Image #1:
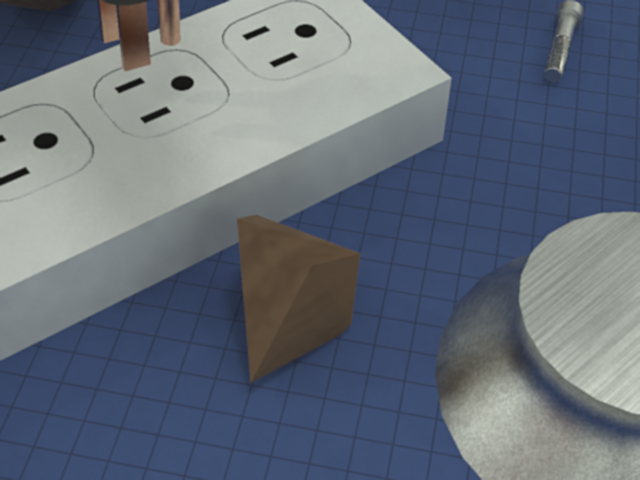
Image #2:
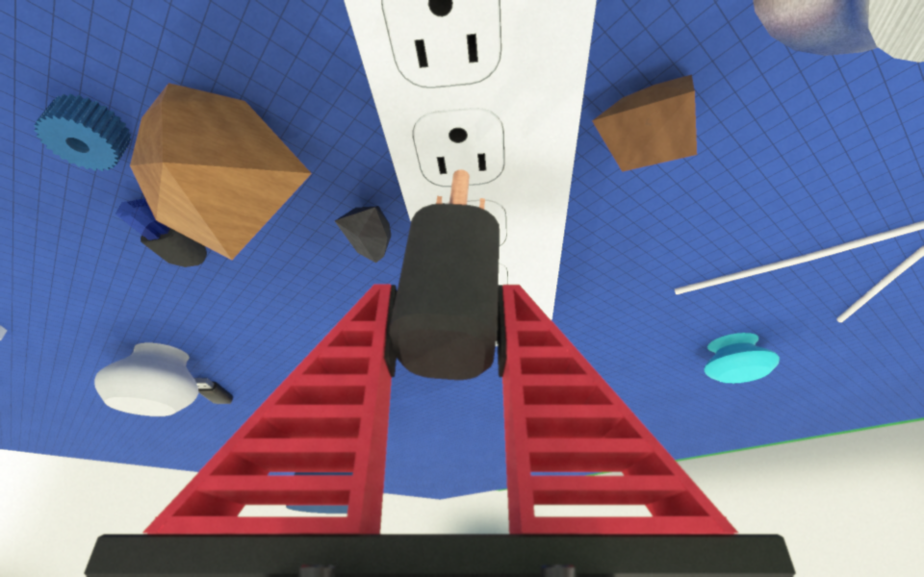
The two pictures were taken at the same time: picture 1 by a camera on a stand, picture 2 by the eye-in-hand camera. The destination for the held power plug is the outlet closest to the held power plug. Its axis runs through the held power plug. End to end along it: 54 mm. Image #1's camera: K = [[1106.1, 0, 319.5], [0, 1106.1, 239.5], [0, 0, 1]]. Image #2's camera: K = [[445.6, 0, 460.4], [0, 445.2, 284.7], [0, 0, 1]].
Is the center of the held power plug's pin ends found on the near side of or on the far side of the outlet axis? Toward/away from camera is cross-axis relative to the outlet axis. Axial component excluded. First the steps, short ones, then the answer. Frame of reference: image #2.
Image #2: tip at [461, 191], outlet at [460, 151]
Image #1: tip at [147, 47], outlet at [161, 92]
Let g be the gap along the axis, d the offset away from image #2's camera, and s the offset to the right in image #2
s ≈ 0.3 mm
In image #2 it looks 11.2 mm out along the axis: 0.65 g + 0.76 d = 11.2
In image #1 it looks 10.4 mm out along the axis: 0.75 g - 0.21 d - 0.62 s = 10.4
Solving: g = 14.7 mm, d = 2.2 mm
Answer: Far side

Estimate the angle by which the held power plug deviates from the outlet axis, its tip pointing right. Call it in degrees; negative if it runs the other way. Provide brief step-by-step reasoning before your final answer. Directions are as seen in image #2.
Tip at [461, 191]
50 mm back along its center line: [444, 340]
If it were straight, that would be at [461, 347]
The difference has a component of 16.9 px left
At about 4.38 px/mm, that's 16.9 / 4.38 = 3.9 mm
Its tail end leans asin(3.9 / 50) = 4° that way, so its tip points right
Answer: 4

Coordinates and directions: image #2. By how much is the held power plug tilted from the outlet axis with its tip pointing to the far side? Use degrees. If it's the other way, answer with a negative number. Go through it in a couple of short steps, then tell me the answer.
If it were straight, the held power plug would be seen about 45° from end-on
It's seen about 42° from end-on
Its tail end leans 45 - 42 = 3° to the near side, so its tip points to the far side
Answer: 3

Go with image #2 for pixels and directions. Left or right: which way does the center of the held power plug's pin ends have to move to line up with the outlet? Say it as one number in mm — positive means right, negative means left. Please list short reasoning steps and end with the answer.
Tip at [461, 191], outlet at [460, 151]
Gap along the axis ≈ 14.7 mm
Pushed straight in, it lands at [461, 156]
Its miss has a component of 1.0 px right
Scale that way ≈ 3.25 px/mm
Offset = 1.0 / 3.25 = 0.3 mm
Answer: -0.3

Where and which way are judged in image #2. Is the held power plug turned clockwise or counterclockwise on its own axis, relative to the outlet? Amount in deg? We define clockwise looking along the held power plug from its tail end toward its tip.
Clockwise, 6°

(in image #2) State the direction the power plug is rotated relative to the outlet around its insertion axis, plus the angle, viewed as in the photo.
clockwise, 6°
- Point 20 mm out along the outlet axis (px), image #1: [153, 25]
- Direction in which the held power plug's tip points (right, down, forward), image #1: [-0.04, 0.73, 0.69]
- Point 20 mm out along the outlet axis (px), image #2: [460, 199]
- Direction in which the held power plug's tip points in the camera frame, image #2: [0.08, -0.80, 0.60]
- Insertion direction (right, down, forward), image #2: [0.00, -0.84, 0.54]
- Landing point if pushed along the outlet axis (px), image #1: [153, 95]
